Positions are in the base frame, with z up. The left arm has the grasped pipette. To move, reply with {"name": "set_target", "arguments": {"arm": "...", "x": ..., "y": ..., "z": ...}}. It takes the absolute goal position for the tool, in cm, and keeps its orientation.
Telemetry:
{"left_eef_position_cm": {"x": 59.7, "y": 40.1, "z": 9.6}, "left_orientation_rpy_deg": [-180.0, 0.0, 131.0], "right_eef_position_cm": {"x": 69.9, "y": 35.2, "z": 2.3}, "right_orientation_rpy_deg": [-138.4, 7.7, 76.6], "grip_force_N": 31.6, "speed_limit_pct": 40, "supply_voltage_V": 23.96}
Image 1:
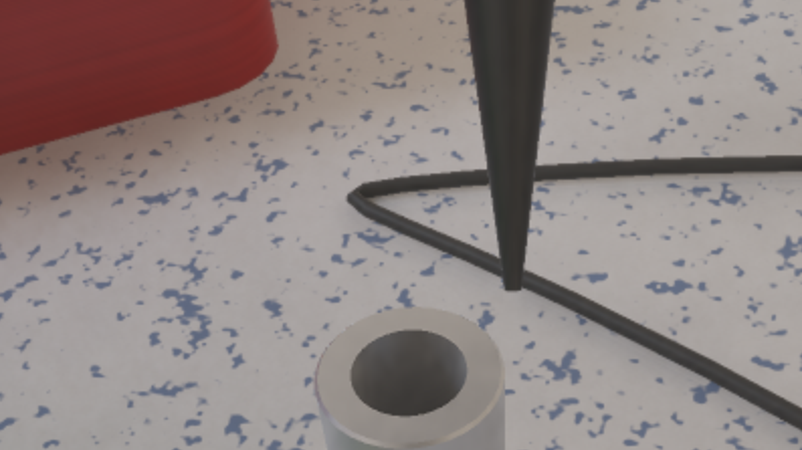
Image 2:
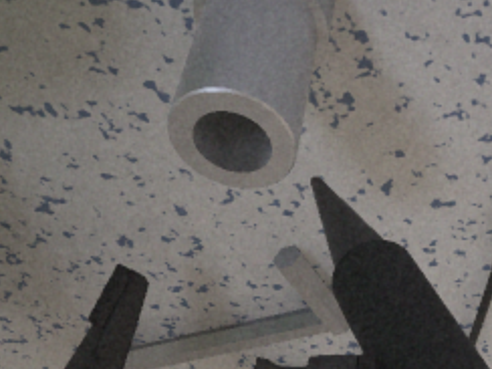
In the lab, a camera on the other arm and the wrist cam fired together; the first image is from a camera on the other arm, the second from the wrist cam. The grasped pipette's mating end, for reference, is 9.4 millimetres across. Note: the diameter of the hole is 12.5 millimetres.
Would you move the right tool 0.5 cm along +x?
{"name": "set_target", "arguments": {"arm": "right", "x": 70.4, "y": 35.2, "z": 2.3}}
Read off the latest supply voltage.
23.96 V
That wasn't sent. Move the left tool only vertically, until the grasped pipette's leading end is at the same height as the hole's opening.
{"name": "set_target", "arguments": {"arm": "left", "x": 59.7, "y": 40.1, "z": 9.2}}
